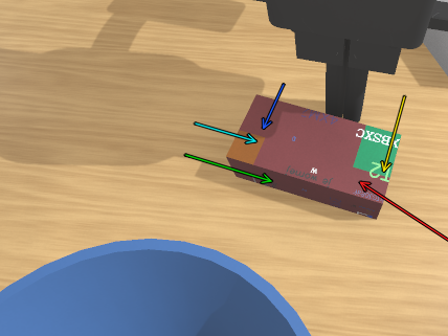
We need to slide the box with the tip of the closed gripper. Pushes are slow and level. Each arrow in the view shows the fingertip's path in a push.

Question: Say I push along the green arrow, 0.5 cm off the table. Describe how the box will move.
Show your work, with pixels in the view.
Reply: The push goes from [185, 154] to [270, 180].
In the view, it goes mostly right.
The center of mass is at [315, 156]. Projected to the push's height, it's at [316, 161].
The push's line passes below the center of mass.
Pushing right, below the center of mass, turns it counterclockwise.
Answer: It slides, and turns counterclockwise by about 15° (seen from above).
